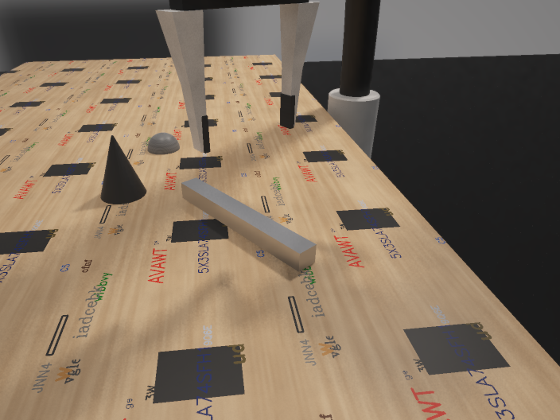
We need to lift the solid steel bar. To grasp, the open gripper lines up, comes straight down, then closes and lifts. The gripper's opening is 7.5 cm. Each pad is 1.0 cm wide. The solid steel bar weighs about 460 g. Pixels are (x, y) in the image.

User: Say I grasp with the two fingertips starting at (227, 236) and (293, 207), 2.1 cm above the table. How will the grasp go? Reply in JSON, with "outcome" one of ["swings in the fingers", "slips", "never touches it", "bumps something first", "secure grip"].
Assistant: {"outcome": "never touches it"}
